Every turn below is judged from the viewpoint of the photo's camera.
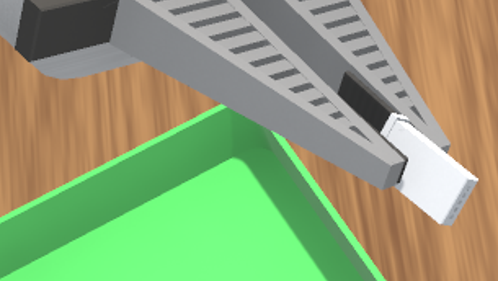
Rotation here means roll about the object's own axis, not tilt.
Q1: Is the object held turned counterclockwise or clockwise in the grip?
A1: clockwise
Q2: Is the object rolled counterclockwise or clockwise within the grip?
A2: clockwise
